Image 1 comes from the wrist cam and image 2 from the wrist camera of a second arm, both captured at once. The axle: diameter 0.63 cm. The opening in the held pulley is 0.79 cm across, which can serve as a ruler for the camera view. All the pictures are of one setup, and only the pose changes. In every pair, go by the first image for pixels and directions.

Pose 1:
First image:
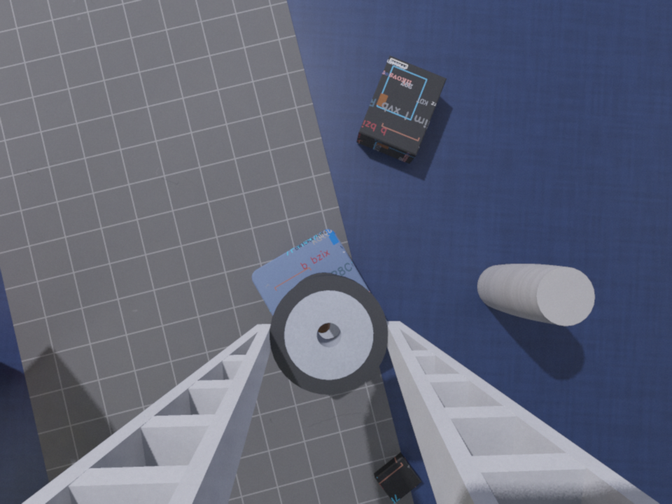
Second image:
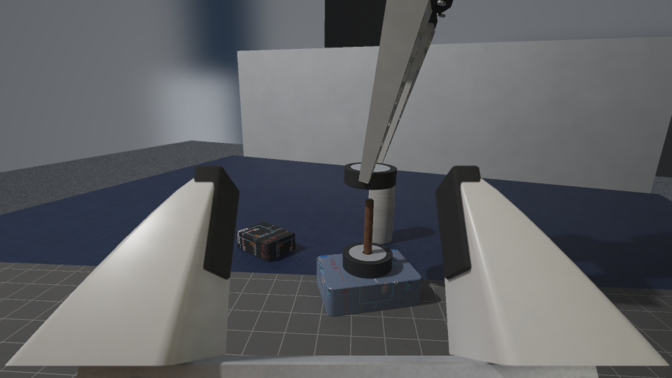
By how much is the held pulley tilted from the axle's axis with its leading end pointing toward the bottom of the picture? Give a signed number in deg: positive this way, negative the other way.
-1
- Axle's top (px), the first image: (322, 325)
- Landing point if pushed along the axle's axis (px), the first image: (328, 322)
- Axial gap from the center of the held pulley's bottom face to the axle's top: 11.5 mm

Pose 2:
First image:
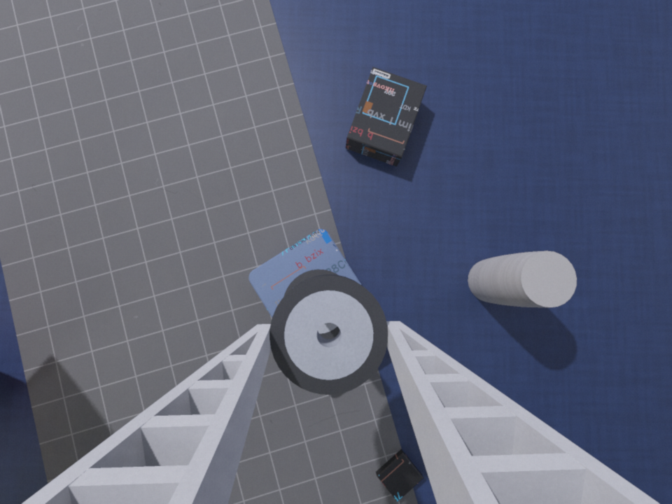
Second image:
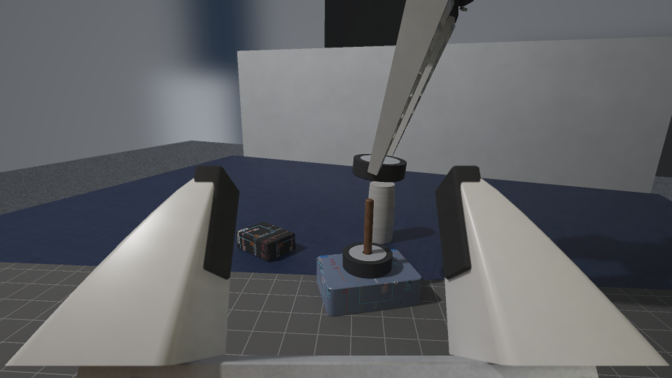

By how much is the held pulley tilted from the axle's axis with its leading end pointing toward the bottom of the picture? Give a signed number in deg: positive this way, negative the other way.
-4
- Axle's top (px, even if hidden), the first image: (316, 311)
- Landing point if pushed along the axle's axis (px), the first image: (328, 322)
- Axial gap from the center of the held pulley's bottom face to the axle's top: 17.4 mm

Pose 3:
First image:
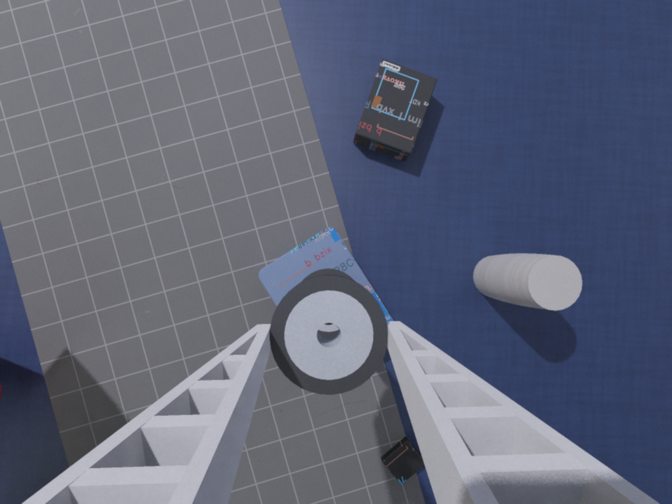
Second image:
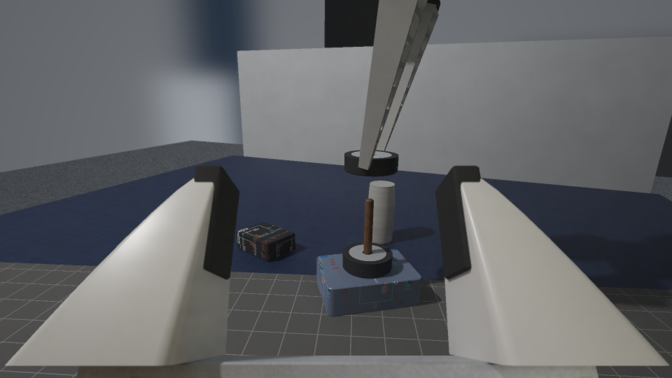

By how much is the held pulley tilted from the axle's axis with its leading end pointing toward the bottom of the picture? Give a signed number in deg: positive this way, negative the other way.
0
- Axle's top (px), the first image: (328, 317)
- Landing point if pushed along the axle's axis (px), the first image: (328, 317)
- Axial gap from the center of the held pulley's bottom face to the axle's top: 21.5 mm

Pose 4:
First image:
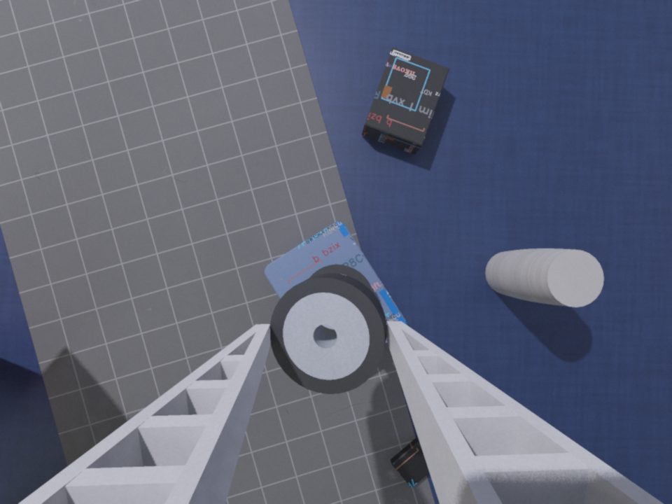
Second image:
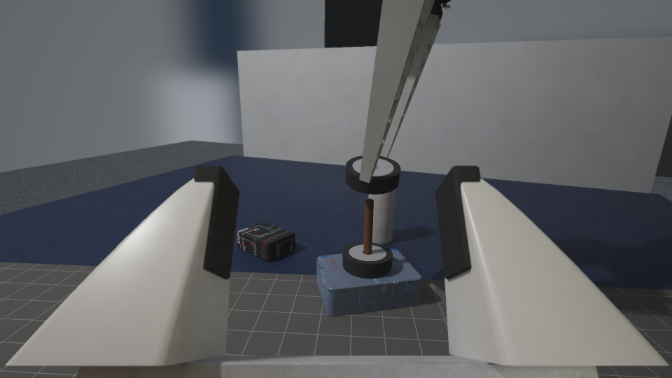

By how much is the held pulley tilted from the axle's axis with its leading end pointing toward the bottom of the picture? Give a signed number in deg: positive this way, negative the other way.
-5
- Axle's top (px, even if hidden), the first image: (340, 314)
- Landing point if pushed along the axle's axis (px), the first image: (332, 319)
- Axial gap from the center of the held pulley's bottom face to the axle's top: 14.6 mm

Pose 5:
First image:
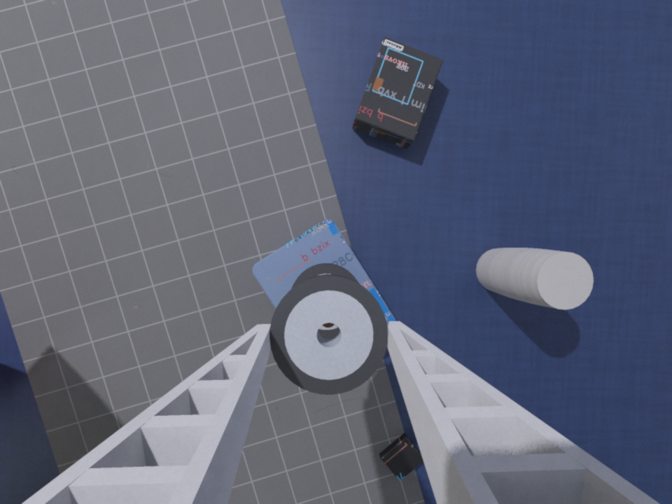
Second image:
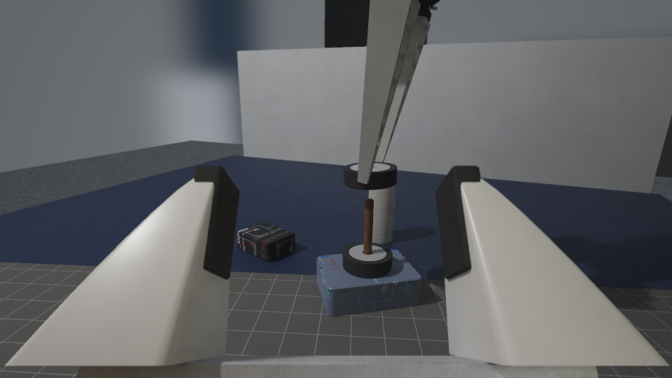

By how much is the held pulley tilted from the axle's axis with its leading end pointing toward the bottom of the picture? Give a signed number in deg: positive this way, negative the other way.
+3
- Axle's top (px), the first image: (328, 320)
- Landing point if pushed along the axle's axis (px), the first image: (328, 320)
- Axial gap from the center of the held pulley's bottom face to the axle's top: 12.3 mm
